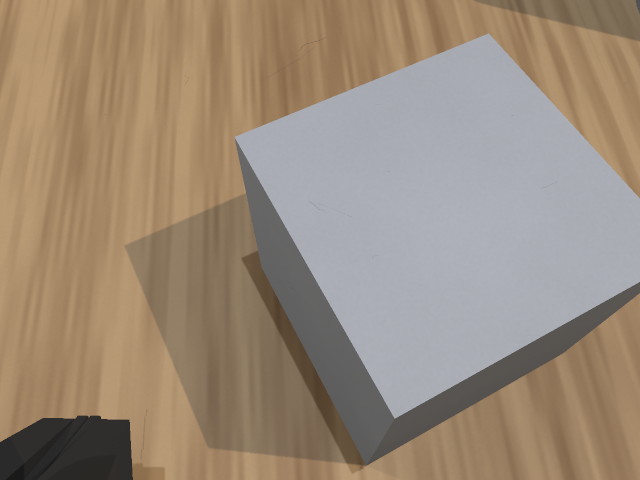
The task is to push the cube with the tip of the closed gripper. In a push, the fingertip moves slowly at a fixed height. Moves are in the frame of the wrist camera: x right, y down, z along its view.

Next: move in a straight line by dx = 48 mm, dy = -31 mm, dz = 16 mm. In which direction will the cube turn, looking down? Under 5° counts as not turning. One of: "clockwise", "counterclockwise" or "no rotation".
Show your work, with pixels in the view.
The push goes from [93, 457] to [354, 279].
In the view, it goes mostly right.
The center of mass is at [423, 262]. Projected to the push's height, it's at [436, 227].
The push's line passes through the center of mass.
Pushing right, through the center of mass, slides it with almost no turn.
Answer: no rotation

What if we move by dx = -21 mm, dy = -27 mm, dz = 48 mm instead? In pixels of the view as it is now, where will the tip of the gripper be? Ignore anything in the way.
[83, 286]

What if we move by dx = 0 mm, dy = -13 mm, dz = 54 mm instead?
[169, 336]
